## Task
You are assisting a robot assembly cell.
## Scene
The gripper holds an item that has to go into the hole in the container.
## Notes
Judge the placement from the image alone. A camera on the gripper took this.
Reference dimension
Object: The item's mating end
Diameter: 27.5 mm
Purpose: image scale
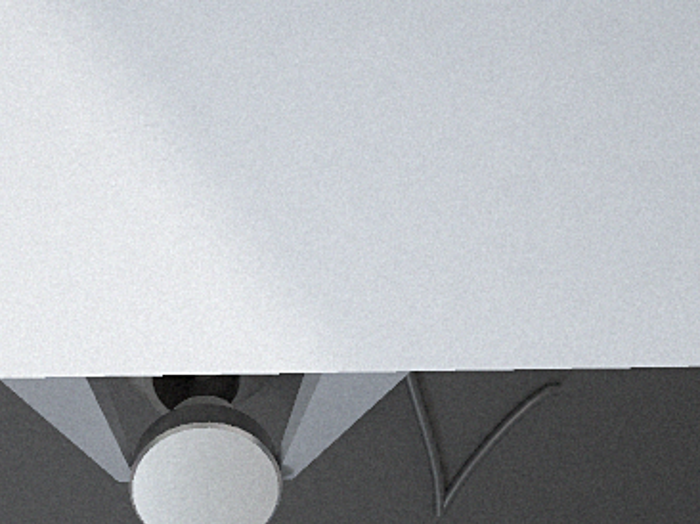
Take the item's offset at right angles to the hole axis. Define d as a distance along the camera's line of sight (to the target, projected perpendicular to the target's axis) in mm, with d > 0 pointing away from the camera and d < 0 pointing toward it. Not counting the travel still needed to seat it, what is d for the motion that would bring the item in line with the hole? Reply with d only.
-5.6

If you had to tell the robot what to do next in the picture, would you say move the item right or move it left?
I'd say move it left.

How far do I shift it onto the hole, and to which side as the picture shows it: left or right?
2.5 mm to the left
